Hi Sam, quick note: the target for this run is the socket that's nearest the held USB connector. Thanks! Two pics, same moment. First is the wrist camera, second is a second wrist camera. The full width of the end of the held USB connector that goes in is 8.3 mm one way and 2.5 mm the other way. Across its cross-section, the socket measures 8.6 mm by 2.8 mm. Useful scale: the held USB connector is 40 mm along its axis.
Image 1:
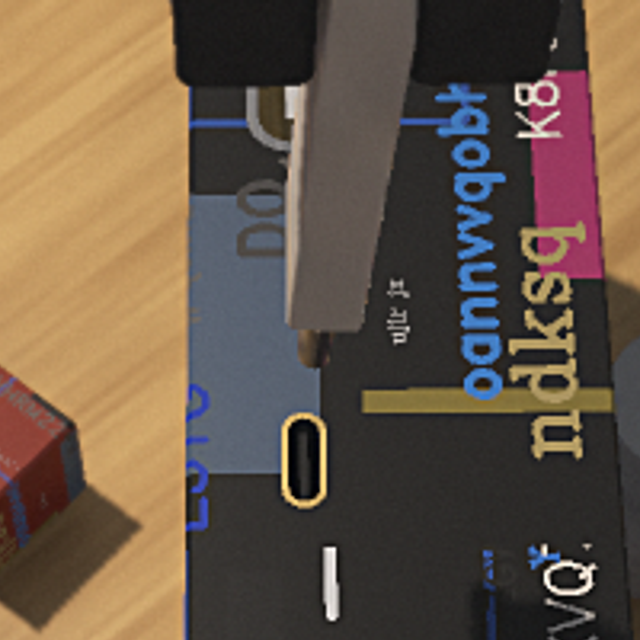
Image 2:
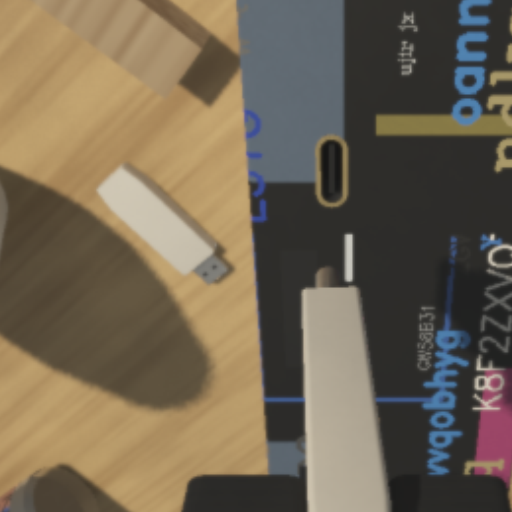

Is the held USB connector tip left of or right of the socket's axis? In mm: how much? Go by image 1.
Right, 0.2 mm

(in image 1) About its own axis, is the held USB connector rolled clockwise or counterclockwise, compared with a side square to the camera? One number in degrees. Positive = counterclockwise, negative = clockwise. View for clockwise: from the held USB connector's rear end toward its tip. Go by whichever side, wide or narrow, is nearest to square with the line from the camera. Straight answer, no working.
8

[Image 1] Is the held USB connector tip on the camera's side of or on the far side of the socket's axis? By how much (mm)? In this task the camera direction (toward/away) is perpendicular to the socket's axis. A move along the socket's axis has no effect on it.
Camera's side, 3.9 mm

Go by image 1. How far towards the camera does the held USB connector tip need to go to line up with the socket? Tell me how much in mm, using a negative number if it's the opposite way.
-3.9

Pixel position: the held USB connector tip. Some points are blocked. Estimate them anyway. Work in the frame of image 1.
(313, 324)

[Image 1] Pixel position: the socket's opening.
(304, 459)

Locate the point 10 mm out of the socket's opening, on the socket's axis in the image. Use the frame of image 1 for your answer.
(307, 394)

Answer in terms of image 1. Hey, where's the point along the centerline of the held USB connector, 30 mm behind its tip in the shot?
(359, 17)

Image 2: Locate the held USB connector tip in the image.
(328, 300)

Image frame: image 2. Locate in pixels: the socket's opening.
(331, 171)

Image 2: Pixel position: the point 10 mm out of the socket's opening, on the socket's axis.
(330, 205)

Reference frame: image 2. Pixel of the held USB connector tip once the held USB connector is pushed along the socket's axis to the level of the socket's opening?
(331, 200)

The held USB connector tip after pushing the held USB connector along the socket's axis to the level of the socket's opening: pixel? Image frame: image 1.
(304, 497)
